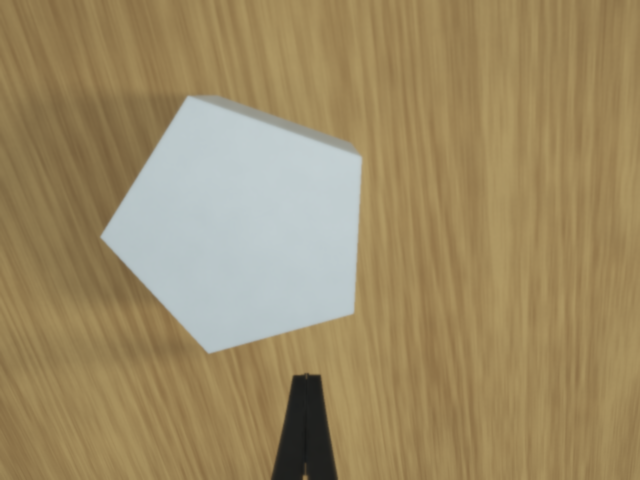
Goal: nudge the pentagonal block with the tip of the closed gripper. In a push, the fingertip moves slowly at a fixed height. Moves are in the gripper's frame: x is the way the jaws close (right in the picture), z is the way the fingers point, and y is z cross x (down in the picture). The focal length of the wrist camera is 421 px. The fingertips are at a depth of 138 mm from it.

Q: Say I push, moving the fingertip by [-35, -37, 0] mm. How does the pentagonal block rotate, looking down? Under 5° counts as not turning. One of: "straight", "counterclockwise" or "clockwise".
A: clockwise
